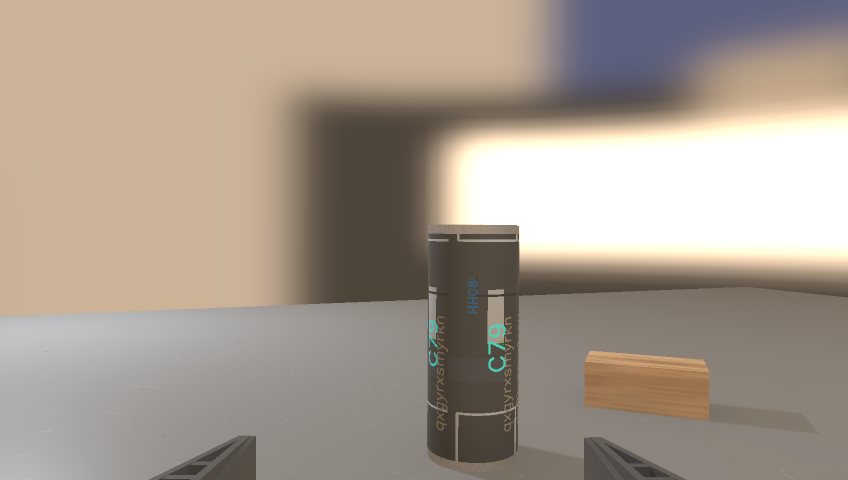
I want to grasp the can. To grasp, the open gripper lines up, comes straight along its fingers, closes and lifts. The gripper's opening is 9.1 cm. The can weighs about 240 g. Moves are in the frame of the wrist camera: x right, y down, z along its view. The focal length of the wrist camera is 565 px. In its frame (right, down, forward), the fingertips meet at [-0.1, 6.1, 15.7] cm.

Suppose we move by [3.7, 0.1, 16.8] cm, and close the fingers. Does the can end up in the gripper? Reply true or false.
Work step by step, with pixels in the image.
Open fingertips: [406, 346] and [564, 347]
Their height above the table: 6.4 cm
Way in: clear.
The fingers overlap it by 2.1 cm from their tips.
Width at the pads: 5.1 cm
Once gripped, the pads press on it about 20° from head-on.
Weight: about 240 g
Center of mass: [472, 339]
The pads can hold that.
Answer: true

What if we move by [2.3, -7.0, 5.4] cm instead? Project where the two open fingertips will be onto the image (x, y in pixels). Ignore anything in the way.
[360, 215] and [603, 216]

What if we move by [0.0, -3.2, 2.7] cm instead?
[281, 326] and [559, 328]

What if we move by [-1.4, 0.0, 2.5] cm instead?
[235, 427] and [517, 428]
